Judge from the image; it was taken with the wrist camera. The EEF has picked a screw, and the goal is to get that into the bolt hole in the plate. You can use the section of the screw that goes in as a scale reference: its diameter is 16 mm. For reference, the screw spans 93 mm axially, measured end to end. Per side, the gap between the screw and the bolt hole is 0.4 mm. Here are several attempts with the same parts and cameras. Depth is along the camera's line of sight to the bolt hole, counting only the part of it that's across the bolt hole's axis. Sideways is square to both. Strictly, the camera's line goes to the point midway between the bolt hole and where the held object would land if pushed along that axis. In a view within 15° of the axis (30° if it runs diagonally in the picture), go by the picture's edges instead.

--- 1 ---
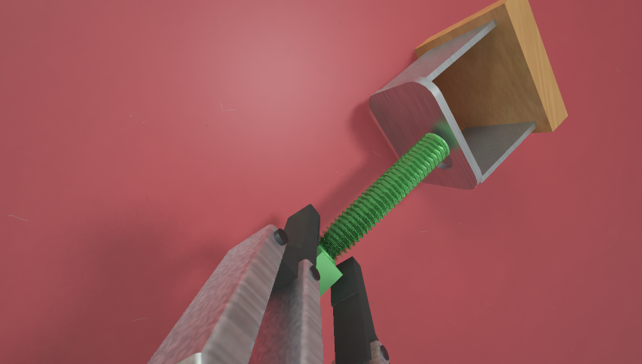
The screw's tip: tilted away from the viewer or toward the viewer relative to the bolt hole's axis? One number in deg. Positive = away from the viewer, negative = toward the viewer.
-3

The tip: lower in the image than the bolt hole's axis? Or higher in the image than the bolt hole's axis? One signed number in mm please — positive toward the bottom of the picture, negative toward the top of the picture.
-5.7

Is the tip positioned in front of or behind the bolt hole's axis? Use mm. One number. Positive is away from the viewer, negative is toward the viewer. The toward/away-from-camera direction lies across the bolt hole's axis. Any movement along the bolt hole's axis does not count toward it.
-11.4

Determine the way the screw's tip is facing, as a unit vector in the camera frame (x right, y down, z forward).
[0.74, -0.66, 0.16]

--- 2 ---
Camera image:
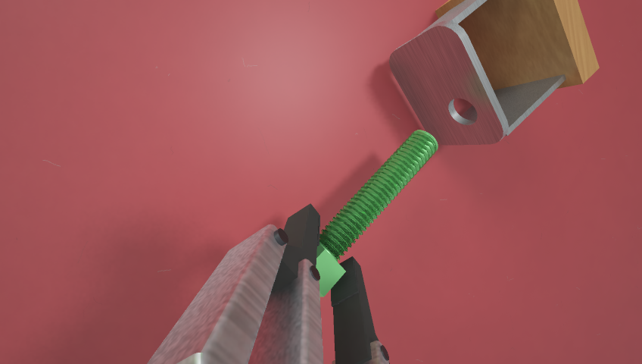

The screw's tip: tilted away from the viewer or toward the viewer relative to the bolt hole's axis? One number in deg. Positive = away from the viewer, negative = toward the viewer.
3

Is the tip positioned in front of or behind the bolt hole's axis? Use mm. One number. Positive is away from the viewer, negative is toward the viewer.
3.0

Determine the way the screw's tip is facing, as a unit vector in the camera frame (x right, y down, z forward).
[0.69, -0.69, 0.24]

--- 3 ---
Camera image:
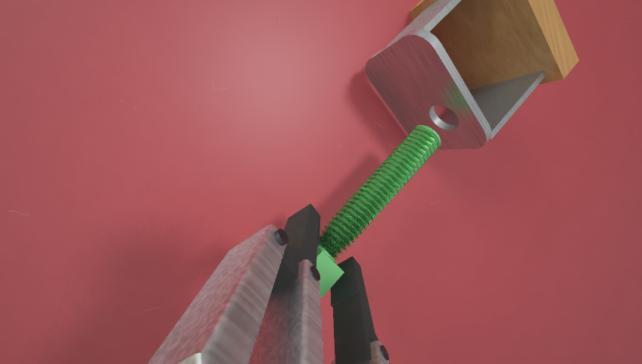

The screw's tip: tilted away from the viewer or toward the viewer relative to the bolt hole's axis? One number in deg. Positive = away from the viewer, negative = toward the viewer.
0

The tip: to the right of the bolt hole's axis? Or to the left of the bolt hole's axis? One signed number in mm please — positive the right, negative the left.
0.3

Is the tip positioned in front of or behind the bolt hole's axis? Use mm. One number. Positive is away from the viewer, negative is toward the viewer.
0.2

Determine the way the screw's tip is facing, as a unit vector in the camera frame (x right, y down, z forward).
[0.68, -0.71, 0.17]

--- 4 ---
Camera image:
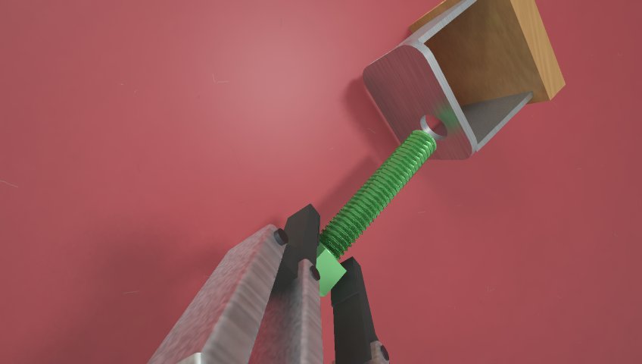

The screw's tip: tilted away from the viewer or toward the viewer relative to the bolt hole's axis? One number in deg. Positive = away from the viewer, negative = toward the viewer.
2

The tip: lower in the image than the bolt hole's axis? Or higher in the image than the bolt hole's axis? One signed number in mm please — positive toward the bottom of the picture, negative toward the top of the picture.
1.6

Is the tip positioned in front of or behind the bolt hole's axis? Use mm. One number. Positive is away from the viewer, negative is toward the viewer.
1.2

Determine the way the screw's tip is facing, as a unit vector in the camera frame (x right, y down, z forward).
[0.68, -0.69, 0.25]

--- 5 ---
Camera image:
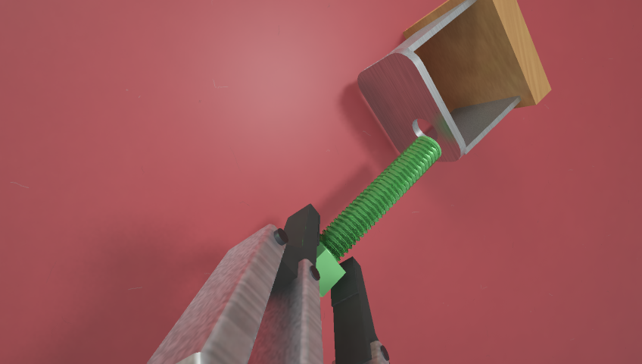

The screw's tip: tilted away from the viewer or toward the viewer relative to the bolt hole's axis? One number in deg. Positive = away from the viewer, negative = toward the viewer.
3

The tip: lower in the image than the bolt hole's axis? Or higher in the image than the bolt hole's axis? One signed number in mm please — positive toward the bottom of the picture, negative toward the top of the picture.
7.8

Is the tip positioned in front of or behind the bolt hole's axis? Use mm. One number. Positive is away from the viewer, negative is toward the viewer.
-4.5

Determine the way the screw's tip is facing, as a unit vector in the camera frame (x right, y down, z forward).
[0.72, -0.65, 0.26]

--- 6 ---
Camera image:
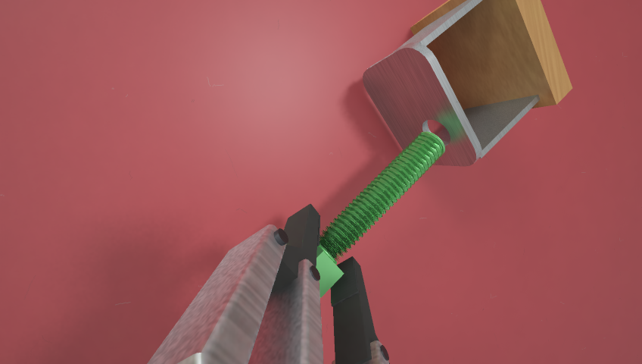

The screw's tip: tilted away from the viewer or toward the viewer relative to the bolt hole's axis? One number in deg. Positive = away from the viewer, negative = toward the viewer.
-1

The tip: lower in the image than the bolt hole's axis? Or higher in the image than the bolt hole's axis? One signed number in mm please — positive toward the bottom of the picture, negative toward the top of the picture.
2.4

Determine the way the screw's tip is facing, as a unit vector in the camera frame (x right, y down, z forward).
[0.72, -0.67, 0.19]

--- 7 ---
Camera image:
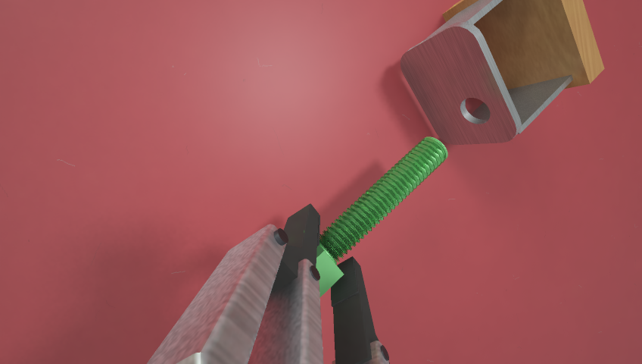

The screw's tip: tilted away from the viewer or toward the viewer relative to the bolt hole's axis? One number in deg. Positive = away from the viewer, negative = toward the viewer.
0

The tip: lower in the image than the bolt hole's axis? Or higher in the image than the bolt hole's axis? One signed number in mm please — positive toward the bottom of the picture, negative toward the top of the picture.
0.0

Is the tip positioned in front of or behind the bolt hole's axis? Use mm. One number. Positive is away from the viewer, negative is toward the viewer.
0.0

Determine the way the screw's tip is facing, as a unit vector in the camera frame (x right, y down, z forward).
[0.74, -0.64, 0.20]

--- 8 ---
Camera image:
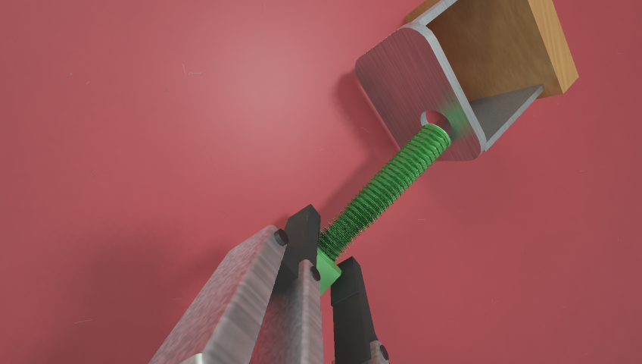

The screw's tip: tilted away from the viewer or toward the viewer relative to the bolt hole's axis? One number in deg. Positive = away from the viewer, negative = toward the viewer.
-11

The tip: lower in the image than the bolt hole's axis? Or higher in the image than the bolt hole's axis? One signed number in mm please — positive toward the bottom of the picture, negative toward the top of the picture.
3.9

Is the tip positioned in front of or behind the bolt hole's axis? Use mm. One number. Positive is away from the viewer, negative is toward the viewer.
2.2

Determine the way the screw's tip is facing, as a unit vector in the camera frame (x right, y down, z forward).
[0.71, -0.70, 0.06]
